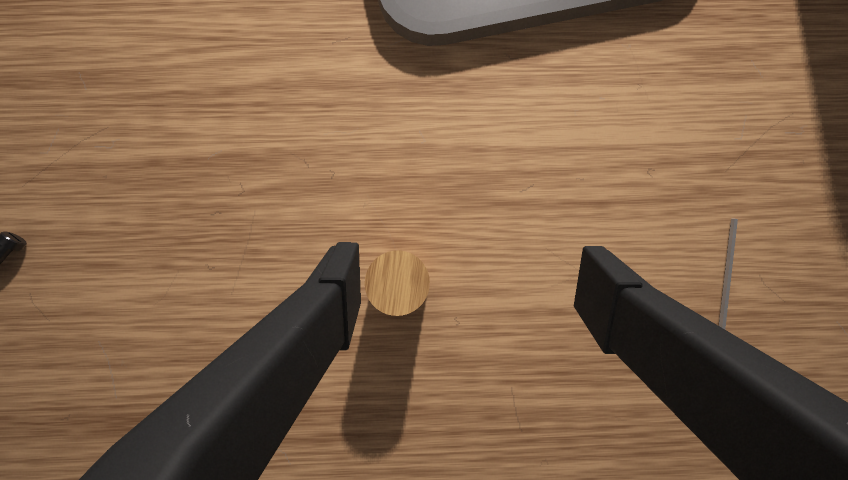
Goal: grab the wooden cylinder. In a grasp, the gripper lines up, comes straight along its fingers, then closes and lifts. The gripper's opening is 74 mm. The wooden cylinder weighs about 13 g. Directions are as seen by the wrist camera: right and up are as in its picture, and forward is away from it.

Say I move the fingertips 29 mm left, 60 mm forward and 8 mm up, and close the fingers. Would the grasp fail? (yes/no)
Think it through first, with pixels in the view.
Open fingertips: (316, 247) and (472, 249)
Their height above the table: 23 mm
Way in: clear.
The fingers overlap it by 16 mm from their tips.
Width at the pads: 28 mm
Once gripped, the pads press on it head-on.
Weight: about 13 g
Center of mass: (398, 284)
The pads can hold that.
Answer: no
